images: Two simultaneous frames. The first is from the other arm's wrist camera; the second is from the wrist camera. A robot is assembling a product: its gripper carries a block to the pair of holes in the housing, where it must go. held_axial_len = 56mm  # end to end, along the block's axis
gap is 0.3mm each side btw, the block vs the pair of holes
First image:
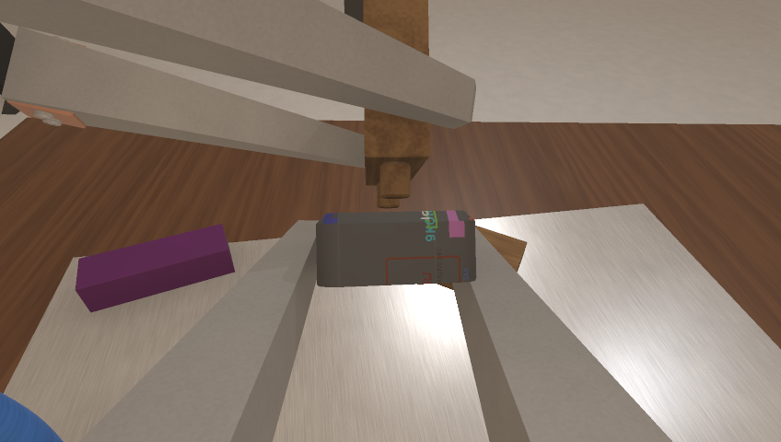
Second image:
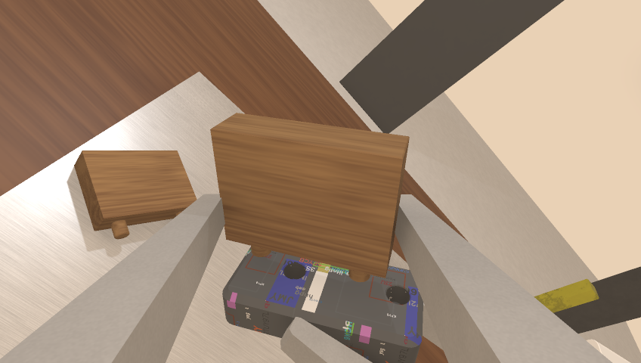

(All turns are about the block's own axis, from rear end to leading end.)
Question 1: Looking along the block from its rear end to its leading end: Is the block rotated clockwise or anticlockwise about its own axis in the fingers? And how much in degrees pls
clockwise, 19.8°

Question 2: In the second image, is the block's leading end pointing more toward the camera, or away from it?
away

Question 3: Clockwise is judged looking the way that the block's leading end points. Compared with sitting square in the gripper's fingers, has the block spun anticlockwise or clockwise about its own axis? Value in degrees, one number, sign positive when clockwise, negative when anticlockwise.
19.8

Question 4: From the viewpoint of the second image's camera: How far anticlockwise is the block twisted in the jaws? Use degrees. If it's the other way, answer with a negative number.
-19.8

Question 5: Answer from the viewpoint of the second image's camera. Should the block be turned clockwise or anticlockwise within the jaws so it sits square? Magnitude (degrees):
anticlockwise, 19.8°
